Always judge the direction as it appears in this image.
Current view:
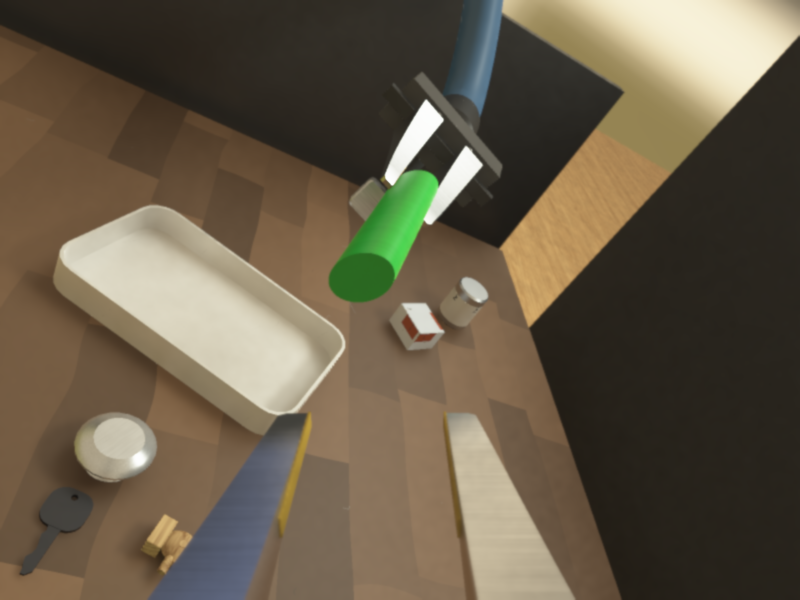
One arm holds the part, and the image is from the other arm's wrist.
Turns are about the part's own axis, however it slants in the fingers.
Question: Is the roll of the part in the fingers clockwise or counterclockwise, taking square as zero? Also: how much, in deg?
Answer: clockwise, 17°
